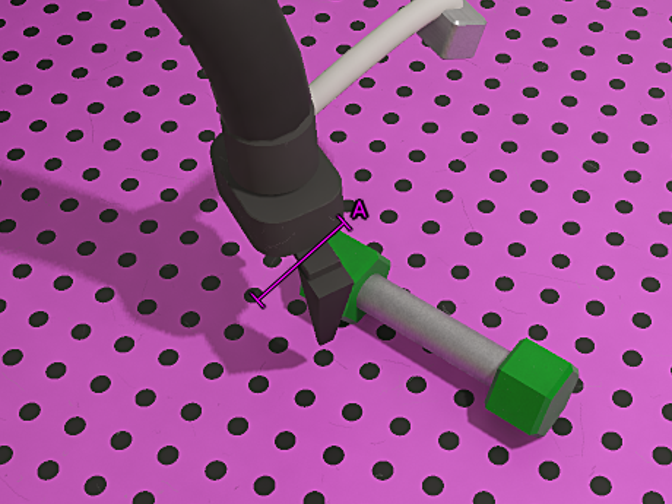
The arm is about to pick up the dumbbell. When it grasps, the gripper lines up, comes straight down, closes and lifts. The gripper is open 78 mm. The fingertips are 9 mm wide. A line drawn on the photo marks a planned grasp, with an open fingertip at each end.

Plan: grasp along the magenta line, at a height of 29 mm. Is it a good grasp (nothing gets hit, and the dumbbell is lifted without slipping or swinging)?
No.
